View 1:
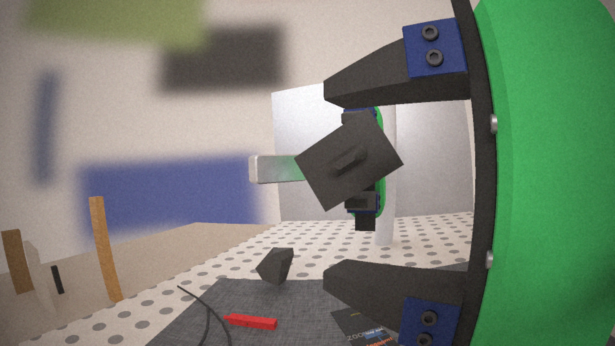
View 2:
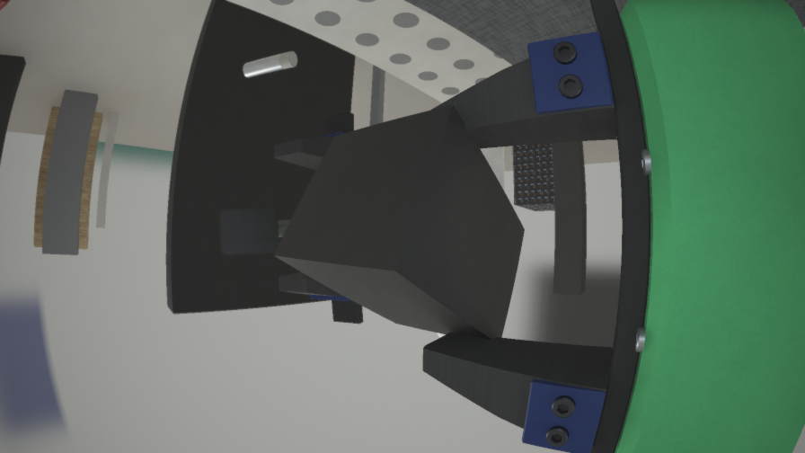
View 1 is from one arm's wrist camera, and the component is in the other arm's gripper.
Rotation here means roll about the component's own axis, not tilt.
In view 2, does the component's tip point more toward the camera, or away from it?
away
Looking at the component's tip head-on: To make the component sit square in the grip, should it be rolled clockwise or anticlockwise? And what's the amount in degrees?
30° clockwise
